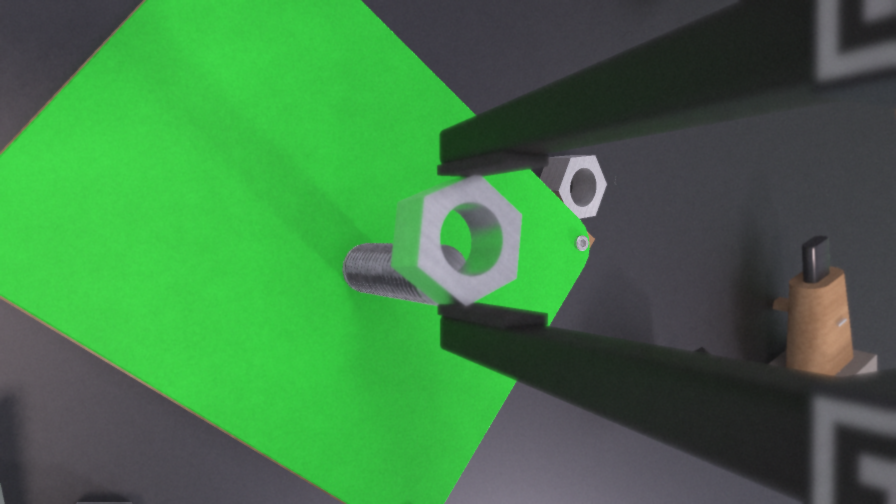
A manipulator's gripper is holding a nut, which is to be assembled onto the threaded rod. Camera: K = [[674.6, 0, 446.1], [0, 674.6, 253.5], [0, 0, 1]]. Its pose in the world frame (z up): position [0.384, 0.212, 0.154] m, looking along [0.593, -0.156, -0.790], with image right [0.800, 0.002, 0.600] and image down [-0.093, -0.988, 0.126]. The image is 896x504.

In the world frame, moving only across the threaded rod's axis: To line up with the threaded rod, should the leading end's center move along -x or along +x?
+x
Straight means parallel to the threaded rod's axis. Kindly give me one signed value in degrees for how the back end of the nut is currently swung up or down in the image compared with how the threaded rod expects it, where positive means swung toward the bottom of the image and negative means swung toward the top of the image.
-2.2°
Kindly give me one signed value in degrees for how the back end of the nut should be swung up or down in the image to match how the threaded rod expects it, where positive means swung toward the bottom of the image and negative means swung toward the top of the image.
+2.2°
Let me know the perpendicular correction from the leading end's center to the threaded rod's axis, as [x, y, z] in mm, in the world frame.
[2.3, -6.5, 1.1]
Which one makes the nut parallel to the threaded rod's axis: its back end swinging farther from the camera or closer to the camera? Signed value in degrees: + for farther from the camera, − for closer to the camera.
-0.9
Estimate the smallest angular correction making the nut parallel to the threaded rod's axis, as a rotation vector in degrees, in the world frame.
[2, -1, 0]
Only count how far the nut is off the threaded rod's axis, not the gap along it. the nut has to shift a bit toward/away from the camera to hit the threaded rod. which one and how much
away, 3.2 mm
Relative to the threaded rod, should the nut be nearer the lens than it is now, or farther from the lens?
Farther
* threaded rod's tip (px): (443, 275)
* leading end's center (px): (442, 241)
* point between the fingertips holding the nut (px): (456, 240)
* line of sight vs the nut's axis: 29.5°
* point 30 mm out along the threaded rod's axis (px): (539, 284)
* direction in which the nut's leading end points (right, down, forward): [-0.50, 0.02, 0.87]
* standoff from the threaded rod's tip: 4.8 mm
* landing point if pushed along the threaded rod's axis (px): (429, 241)
